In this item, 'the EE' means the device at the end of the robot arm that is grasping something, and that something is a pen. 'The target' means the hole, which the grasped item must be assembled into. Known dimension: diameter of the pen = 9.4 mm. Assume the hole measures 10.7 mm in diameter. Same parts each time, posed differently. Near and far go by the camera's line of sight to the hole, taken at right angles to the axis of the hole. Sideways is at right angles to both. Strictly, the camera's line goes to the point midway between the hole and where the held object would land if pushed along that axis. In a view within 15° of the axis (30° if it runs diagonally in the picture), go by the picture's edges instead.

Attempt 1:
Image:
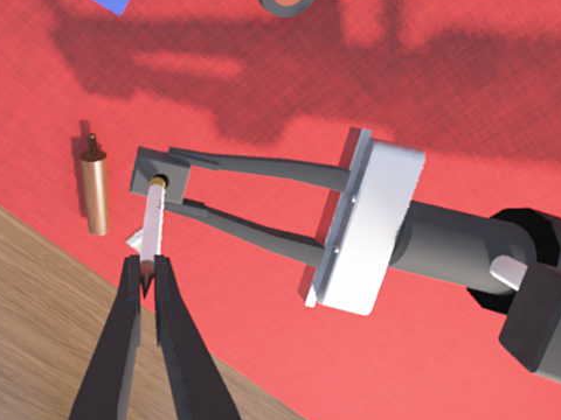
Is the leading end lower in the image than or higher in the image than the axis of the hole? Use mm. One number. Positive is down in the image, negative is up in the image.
+0.5
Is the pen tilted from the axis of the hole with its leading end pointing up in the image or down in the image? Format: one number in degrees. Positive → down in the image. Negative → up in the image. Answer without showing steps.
-16
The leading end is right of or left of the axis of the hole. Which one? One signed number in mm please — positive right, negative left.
-2.2
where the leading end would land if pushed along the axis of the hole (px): (157, 182)
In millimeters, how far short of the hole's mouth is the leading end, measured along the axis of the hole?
Can't tell exactly when looking along the axis: roughly 0 to 13 mm. A side view would help.

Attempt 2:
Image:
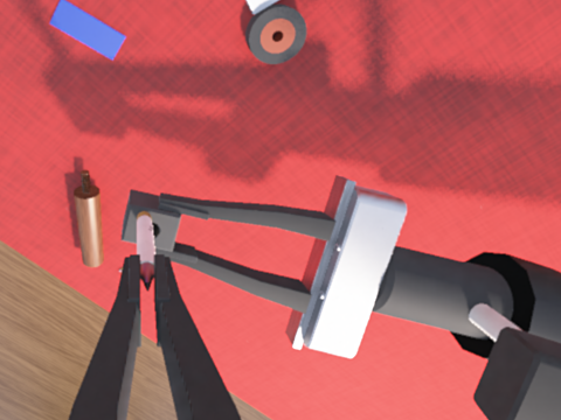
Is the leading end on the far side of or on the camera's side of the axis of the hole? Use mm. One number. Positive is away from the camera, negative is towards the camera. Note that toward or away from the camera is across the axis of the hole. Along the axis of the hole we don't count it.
-9.0
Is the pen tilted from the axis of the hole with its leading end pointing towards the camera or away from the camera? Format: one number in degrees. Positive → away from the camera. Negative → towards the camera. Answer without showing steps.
+1
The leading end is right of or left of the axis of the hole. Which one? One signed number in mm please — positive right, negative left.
-4.2
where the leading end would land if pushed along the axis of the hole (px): (144, 217)
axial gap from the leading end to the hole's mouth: 0.2 mm

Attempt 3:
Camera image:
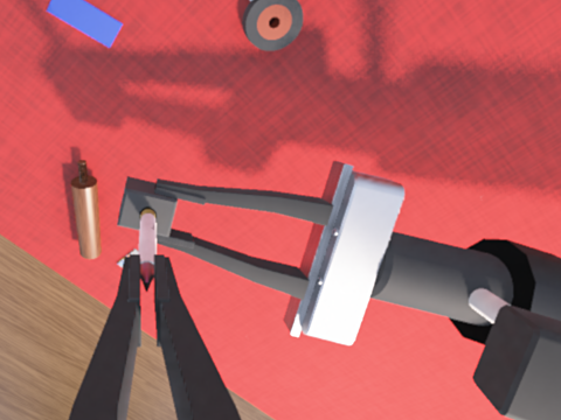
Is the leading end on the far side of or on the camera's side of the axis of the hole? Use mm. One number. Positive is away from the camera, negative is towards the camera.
+0.2
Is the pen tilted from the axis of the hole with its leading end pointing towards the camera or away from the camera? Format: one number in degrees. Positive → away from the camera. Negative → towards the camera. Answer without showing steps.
-1
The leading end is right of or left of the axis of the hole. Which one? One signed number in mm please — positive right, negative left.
+0.2
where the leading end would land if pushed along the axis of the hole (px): (148, 215)
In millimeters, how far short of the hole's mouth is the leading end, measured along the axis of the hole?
Can't tell exactly from this far: roughly 0 to 11 mm. A closer look would help.

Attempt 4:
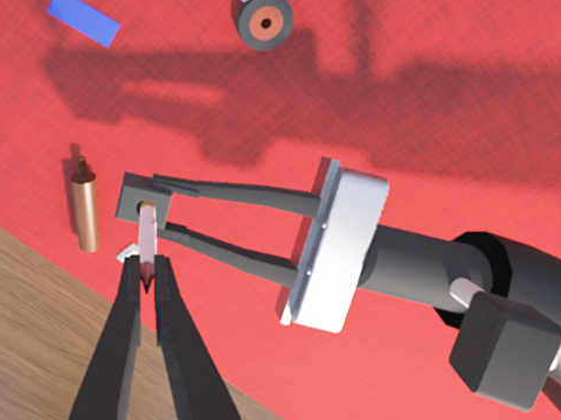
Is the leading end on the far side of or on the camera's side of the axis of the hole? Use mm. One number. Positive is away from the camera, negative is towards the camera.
-4.5
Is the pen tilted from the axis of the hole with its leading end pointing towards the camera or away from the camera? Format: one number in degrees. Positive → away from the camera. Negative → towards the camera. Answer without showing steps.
-5
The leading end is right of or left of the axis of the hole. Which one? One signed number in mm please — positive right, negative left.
+2.6
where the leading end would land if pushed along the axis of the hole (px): (147, 201)
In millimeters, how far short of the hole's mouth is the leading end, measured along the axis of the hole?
Can't tell exactly from this far: roughly 0 to 24 mm. A closer look would help.

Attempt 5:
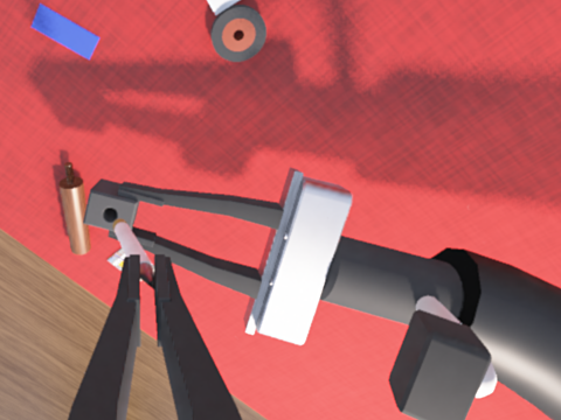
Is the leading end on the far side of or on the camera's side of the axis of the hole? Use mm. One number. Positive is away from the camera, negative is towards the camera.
-4.9
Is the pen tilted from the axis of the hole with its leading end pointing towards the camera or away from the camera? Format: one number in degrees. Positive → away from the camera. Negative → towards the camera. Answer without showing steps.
+10
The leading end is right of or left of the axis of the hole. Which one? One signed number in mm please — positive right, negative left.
+9.0
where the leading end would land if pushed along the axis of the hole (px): (124, 215)
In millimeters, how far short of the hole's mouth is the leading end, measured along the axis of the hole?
Can't tell exactly from this far: roughly 5 to 35 mm. A closer look would help.

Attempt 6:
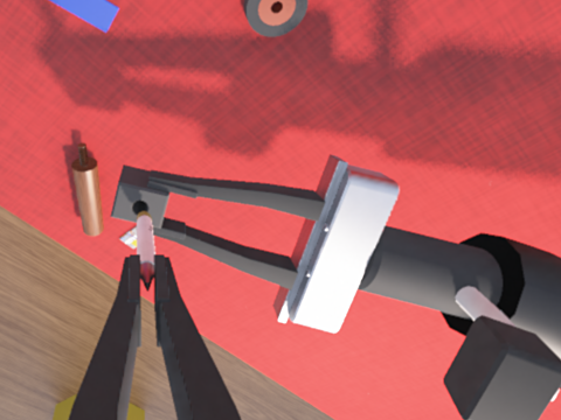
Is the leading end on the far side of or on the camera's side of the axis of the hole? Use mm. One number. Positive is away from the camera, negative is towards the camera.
+3.8
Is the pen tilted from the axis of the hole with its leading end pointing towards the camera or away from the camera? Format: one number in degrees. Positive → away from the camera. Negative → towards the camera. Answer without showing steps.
+7
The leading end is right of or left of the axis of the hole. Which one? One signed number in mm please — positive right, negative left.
+3.2
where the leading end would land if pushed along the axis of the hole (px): (144, 213)
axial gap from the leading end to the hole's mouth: 6.9 mm

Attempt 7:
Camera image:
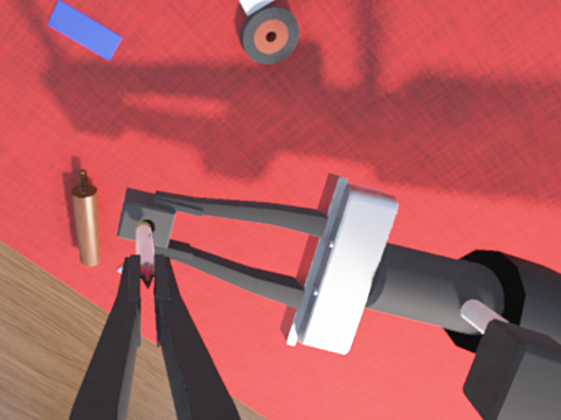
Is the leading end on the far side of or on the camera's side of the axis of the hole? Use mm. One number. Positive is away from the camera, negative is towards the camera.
-0.9
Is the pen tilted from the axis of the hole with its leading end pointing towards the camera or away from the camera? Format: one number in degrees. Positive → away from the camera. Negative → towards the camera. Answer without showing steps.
+5
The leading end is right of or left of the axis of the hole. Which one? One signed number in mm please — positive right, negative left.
-2.4
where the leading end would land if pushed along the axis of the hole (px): (143, 225)
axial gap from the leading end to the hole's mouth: 4.6 mm

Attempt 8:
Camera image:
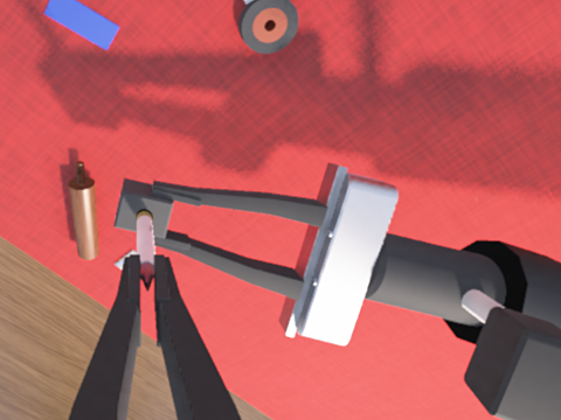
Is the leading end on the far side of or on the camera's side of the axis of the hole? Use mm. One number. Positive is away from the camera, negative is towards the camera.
0.0
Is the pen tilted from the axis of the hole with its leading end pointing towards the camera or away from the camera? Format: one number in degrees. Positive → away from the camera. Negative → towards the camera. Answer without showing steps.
0
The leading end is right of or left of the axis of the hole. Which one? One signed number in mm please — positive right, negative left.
0.0
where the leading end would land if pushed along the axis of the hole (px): (144, 216)
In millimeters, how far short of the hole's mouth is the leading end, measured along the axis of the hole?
Can't tell exactly from this far: roughly 0 to 13 mm. A closer look would help.
